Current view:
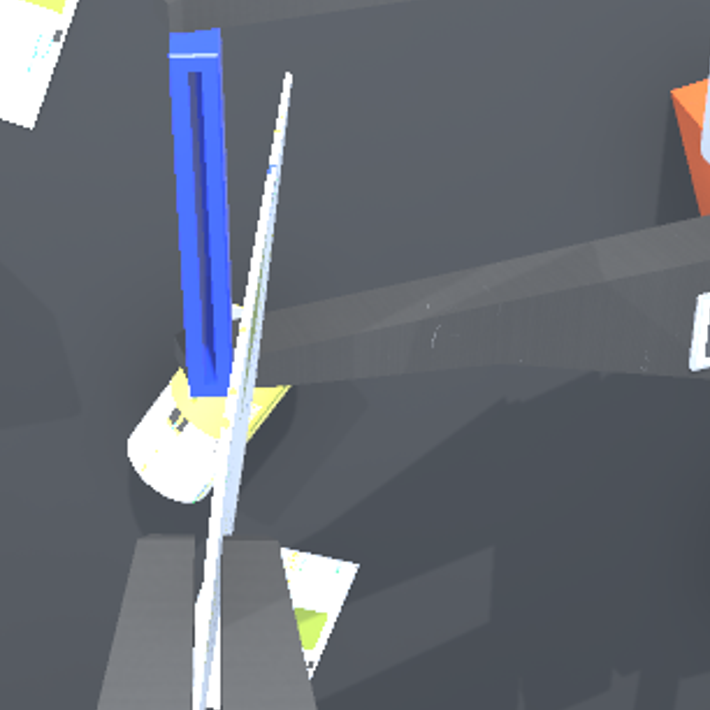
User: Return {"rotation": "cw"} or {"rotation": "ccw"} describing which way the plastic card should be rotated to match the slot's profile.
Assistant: {"rotation": "ccw"}

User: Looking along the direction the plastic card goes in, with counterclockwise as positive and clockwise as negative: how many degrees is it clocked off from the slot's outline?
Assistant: -7.3°

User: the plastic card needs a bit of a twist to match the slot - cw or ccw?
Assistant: ccw

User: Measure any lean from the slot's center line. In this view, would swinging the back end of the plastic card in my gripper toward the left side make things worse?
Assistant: Yes

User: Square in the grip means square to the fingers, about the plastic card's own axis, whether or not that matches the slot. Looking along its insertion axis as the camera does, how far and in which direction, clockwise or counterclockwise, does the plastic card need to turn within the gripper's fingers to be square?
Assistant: It needs to turn 4.6° counterclockwise in the fingers.

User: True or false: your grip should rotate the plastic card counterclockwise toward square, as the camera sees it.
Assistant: True

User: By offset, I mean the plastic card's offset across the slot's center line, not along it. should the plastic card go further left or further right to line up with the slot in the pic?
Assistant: further left
